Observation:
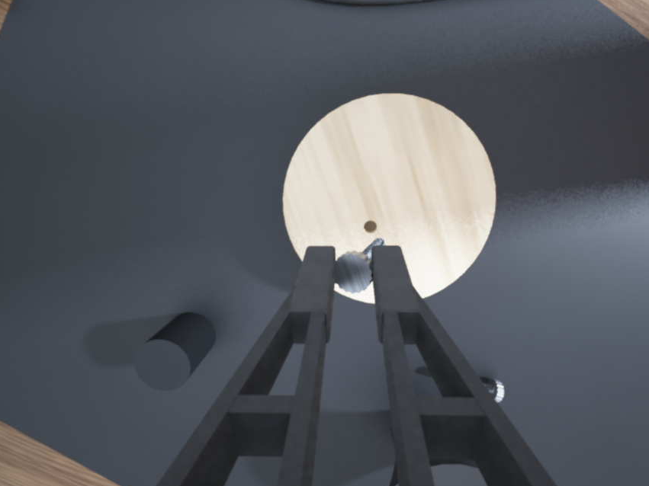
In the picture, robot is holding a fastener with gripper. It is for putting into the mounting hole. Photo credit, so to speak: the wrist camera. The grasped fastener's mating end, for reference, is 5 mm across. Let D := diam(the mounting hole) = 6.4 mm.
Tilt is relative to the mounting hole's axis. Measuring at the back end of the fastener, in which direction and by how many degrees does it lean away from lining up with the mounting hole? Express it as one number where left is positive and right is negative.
+17°
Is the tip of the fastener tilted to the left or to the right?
The tip is tilted to the right.
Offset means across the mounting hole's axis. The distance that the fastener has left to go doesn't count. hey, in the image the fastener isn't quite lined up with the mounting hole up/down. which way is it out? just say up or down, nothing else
down
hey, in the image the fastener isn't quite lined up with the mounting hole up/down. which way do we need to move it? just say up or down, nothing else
up
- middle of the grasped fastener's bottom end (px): [379, 243]
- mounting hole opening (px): [370, 227]
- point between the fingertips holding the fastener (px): [353, 259]
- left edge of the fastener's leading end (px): [373, 242]
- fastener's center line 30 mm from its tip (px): [359, 265]
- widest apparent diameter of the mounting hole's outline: 13 px
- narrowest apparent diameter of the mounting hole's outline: 13 px
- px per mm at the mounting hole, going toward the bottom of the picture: 2.0
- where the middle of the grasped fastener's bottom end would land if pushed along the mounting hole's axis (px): [374, 230]
